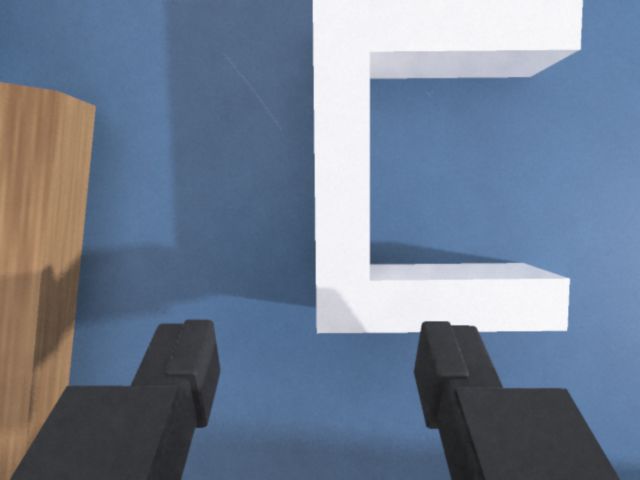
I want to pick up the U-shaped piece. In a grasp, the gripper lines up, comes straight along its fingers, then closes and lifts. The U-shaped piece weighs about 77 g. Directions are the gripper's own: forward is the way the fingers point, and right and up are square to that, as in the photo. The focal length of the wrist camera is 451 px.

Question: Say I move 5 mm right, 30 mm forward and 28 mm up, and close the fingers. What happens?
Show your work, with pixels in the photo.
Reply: Open fingertips: (245, 190) and (426, 191)
Their height above the table: 30 mm
Way in: clear.
The fingers overlap it by 2 mm from their tips.
Width at the pads: 14 mm
Once gripped, the pads press on it head-on.
Weight: about 77 g
Center of mass: (403, 171)
The pads can hold that.
Answer: It's held firmly, and lifts cleanly.

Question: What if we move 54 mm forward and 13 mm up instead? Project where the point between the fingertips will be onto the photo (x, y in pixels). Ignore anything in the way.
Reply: (318, 202)

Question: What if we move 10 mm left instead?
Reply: (278, 346)

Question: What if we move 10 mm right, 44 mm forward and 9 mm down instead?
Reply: (348, 274)

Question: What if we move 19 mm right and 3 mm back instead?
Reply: (398, 356)
